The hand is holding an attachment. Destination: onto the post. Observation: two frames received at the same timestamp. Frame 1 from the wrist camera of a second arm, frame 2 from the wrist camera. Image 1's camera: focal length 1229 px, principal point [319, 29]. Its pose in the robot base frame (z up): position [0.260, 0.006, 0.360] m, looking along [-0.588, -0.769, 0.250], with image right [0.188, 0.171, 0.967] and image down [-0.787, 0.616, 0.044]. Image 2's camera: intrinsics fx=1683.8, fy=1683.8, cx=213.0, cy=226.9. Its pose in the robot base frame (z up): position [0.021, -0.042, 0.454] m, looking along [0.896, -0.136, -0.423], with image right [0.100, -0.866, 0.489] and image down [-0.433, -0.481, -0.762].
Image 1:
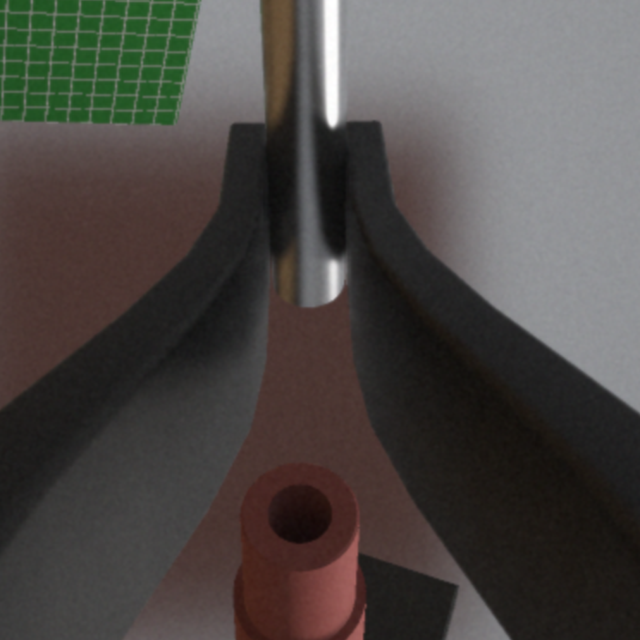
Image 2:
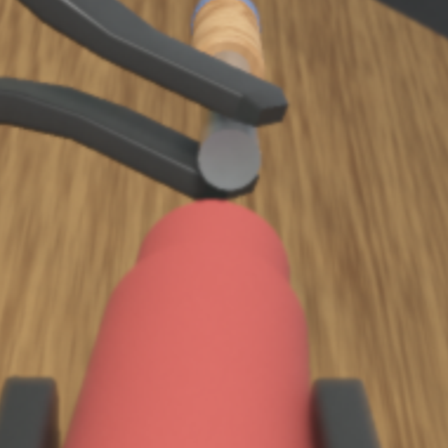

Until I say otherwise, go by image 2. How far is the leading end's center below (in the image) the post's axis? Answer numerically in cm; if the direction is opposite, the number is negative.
+0.1
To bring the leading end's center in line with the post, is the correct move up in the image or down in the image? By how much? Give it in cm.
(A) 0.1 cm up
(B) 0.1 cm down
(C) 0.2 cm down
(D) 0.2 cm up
A
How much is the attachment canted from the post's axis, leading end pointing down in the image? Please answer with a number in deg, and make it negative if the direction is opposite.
0
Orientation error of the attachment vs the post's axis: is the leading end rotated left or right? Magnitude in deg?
Right, 2 degrees
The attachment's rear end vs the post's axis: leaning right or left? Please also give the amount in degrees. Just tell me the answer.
Left, 2 degrees
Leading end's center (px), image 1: [299, 513]
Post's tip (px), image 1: [308, 278]
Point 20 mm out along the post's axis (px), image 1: [310, 410]
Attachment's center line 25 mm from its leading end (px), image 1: [299, 632]
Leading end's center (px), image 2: [212, 274]
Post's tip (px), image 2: [229, 159]
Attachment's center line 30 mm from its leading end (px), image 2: [194, 416]
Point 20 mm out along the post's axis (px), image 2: [231, 211]
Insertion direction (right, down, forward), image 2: [0.00, -0.27, 0.96]
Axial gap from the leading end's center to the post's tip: 3.7 cm
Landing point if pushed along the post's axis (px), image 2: [213, 166]
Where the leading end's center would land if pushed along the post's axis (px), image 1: [293, 290]
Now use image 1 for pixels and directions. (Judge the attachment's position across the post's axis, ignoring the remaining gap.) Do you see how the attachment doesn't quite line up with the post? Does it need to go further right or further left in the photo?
It needs to go further right.
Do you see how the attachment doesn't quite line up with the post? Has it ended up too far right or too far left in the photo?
It's ended up too far left.
